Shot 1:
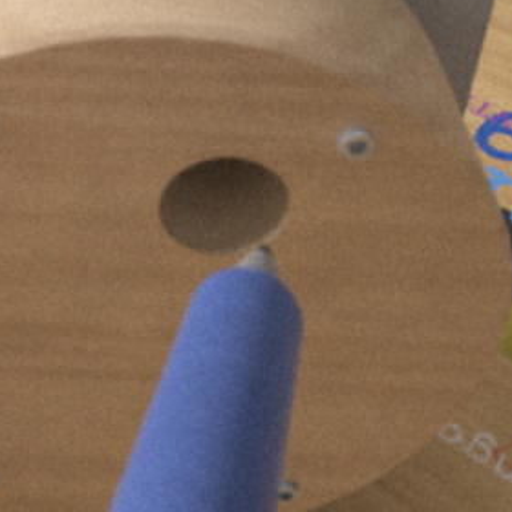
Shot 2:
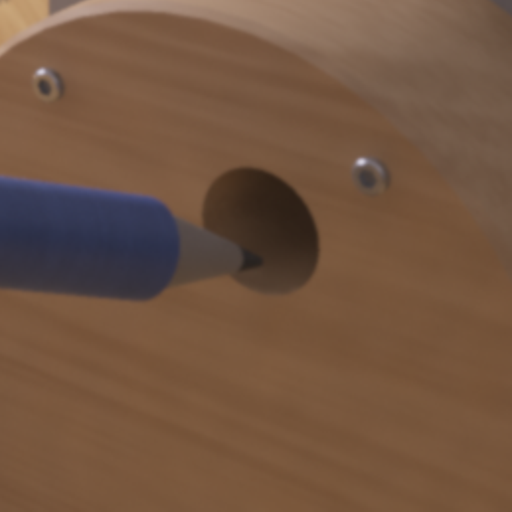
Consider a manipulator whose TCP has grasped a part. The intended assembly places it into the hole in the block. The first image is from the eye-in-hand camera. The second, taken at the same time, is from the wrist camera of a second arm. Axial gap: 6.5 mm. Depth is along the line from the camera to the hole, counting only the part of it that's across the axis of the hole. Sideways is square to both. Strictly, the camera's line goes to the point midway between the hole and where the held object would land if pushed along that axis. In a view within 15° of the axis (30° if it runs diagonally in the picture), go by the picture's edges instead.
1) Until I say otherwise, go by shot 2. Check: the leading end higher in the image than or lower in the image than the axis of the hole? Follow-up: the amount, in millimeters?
lower, 2.8 mm
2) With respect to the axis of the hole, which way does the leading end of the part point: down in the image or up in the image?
down
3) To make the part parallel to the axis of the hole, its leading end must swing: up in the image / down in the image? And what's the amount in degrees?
up, 26°
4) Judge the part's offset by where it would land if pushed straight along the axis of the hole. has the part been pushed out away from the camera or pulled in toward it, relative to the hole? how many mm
pulled in toward the camera, 2.9 mm
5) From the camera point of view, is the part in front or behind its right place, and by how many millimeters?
In front, 2.9 mm
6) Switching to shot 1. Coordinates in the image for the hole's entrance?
x=224, y=207
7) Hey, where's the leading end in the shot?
x=264, y=249
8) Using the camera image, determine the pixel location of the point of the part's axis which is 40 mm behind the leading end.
x=211, y=448
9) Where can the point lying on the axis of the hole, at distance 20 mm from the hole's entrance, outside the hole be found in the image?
x=239, y=343
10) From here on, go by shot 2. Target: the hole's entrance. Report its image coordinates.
x=259, y=231
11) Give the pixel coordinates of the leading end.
x=259, y=261
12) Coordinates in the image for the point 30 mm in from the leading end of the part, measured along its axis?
x=60, y=239
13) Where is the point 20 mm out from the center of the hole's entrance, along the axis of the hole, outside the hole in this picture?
x=159, y=295
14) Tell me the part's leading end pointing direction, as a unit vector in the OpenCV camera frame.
[0.80, 0.14, 0.59]
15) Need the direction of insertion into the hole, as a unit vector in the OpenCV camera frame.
[0.67, -0.28, 0.69]
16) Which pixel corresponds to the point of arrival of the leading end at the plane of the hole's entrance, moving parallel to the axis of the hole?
x=290, y=241
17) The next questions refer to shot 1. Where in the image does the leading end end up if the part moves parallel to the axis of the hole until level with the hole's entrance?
x=258, y=209
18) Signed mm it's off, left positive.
-4.0 mm
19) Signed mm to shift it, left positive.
4.0 mm
